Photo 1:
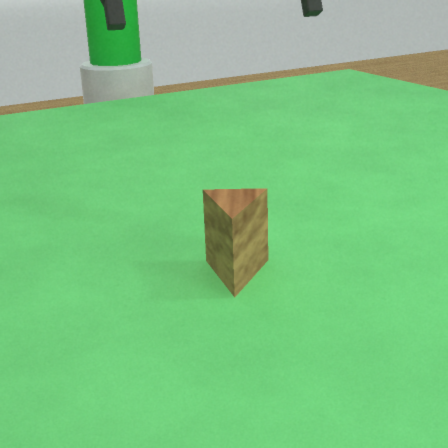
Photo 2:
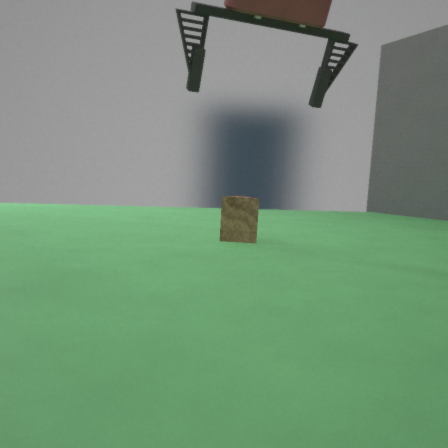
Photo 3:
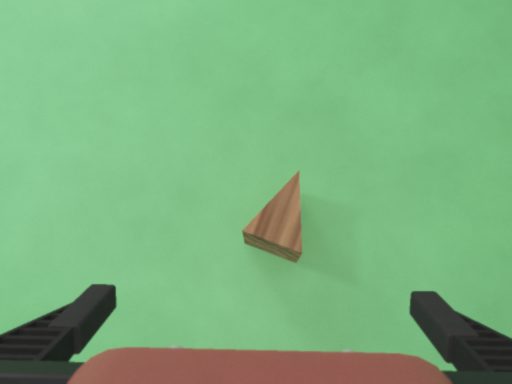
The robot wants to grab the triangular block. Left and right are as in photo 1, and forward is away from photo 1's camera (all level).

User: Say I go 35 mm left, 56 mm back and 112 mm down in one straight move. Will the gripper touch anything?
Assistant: Yes
